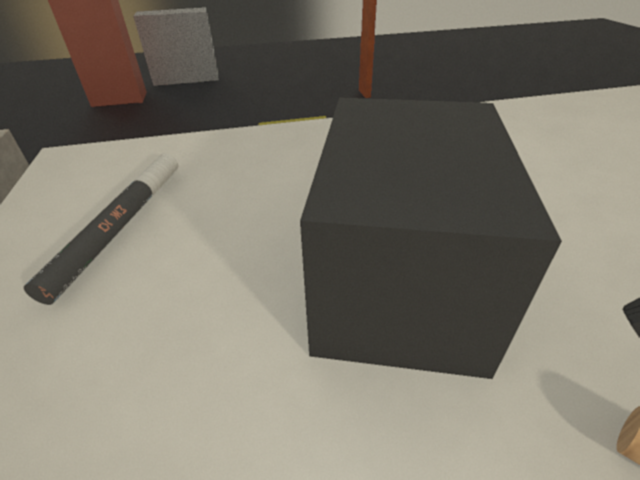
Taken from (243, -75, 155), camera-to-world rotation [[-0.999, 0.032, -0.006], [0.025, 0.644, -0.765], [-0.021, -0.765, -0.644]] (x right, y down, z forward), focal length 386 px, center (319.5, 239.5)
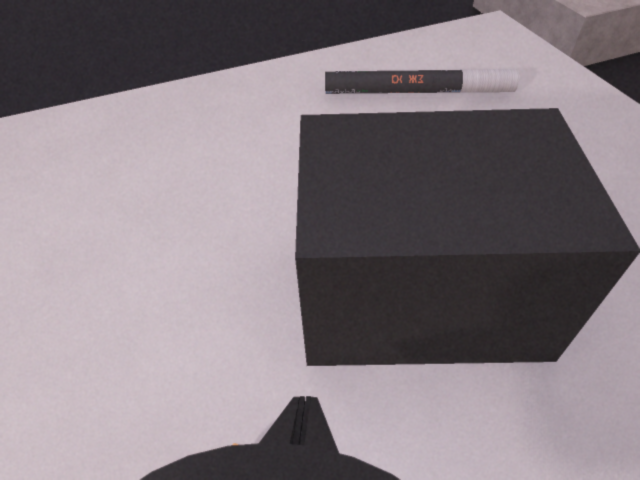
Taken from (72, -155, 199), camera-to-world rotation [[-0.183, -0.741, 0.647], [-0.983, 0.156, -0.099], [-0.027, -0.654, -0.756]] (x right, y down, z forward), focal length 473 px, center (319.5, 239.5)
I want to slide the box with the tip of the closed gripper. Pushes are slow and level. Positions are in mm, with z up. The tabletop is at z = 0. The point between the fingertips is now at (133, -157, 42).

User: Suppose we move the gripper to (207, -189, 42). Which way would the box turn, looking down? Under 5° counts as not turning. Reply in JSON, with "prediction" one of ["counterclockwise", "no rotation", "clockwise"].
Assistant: {"prediction": "clockwise"}

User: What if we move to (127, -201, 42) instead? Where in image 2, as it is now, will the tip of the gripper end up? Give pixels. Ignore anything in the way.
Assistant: (437, 403)

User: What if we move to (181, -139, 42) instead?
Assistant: (239, 302)

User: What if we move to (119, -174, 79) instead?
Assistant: (370, 397)

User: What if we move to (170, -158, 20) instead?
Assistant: (295, 343)

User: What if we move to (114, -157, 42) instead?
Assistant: (315, 470)

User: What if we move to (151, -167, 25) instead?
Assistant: (324, 376)
